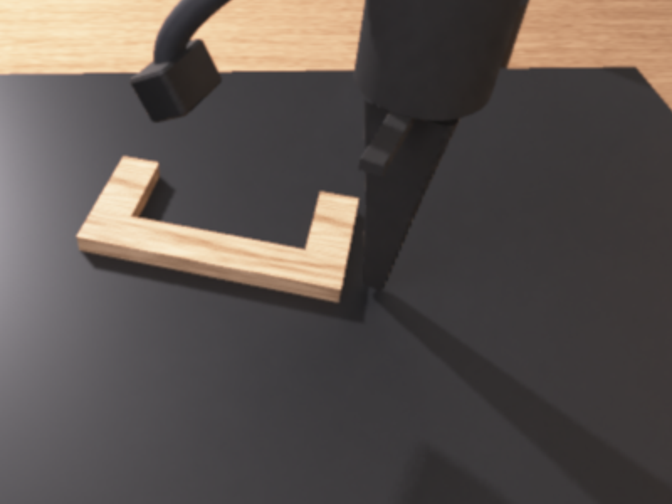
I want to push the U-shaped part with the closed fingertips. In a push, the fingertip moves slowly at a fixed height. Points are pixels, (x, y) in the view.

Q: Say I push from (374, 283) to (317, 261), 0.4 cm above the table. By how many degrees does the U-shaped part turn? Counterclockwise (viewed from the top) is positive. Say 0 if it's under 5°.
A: 0
